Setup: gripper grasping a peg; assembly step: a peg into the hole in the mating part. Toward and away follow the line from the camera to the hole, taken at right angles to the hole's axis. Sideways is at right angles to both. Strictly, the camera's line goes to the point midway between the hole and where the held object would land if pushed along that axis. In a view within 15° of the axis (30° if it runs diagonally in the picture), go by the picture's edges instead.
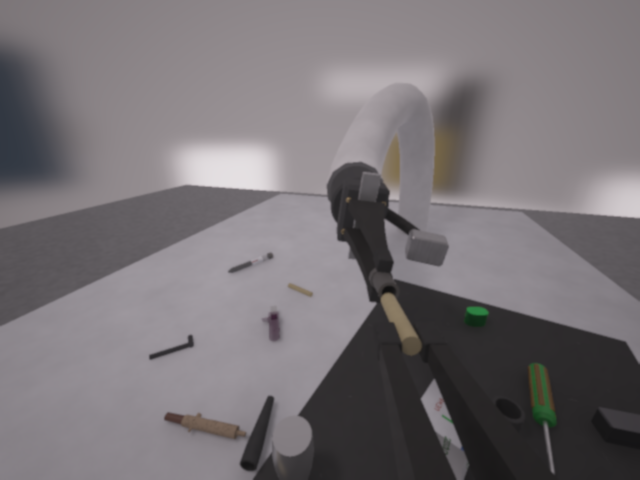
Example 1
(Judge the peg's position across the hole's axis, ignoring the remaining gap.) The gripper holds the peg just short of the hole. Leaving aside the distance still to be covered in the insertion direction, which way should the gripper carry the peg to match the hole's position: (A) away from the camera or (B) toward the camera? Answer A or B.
B
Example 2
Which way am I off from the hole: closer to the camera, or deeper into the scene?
Deeper into the scene.
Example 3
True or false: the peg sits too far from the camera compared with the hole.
True
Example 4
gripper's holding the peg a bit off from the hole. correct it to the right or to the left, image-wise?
to the right
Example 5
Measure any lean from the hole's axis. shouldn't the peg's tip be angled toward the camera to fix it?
yes
